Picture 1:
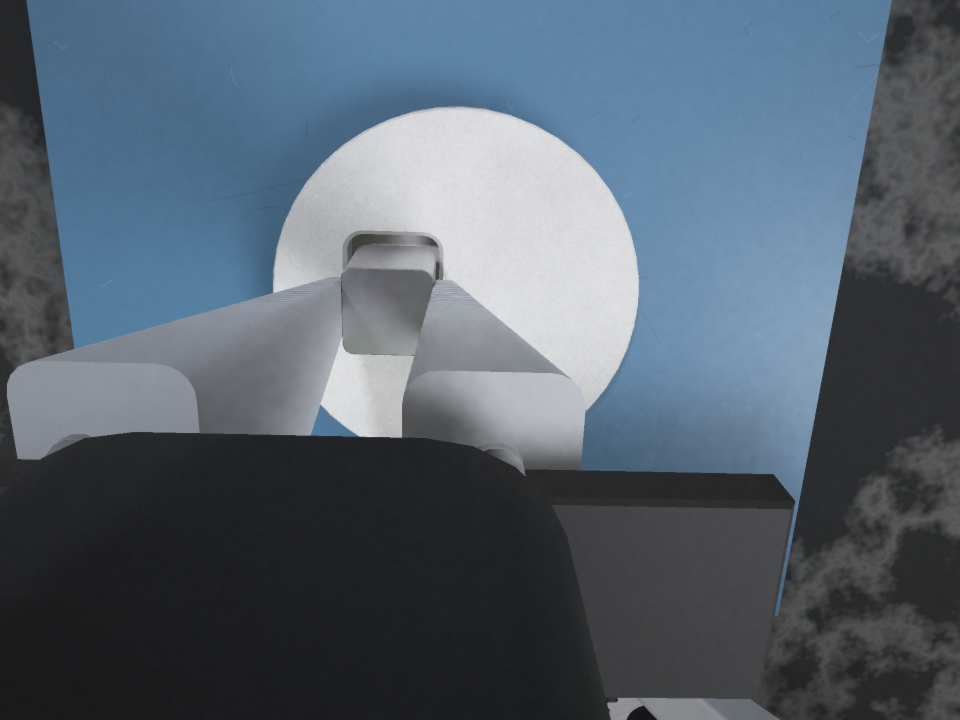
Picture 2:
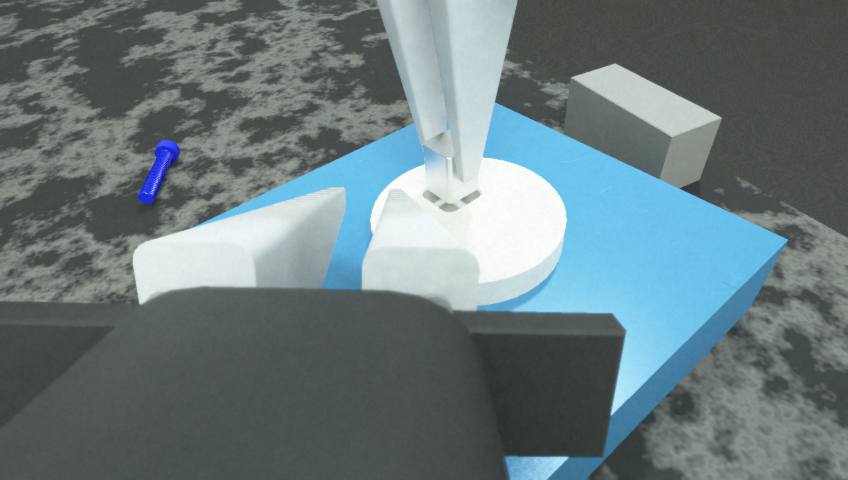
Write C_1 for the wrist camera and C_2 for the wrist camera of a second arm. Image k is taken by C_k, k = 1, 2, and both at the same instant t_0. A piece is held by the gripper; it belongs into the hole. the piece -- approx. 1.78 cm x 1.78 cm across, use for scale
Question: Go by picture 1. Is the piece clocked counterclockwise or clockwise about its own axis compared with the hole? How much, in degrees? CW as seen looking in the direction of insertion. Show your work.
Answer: Across its leading end, its midline runs from (356, 283) to (435, 285)
Matched to the hole, that would run from (356, 283) to (435, 285)
So it's rolled about 0°
Final answer: 0°
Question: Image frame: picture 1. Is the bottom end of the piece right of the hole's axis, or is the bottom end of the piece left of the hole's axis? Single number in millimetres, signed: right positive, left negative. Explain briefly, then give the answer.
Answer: Leading end at (395, 284), hole at (393, 281)
Gap along the axis ≈ 3.1 mm
Pushed straight in, it lands at (397, 281)
Its miss has a component of 3.8 px right
Scale that way ≈ 4.37 px/mm
Offset = 3.8 / 4.37 = 0.9 mm
Final answer: 0.9
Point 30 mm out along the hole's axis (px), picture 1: (380, 316)
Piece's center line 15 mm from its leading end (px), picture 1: (390, 301)
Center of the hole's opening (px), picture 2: (451, 192)
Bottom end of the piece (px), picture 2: (452, 187)
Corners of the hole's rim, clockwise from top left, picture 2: (419, 192), (453, 173), (483, 192), (449, 213)
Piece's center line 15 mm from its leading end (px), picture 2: (451, 160)
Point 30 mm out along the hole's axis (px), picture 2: (448, 135)
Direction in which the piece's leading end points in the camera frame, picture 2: [0.07, 0.73, 0.68]
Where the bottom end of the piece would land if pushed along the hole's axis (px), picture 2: (452, 193)
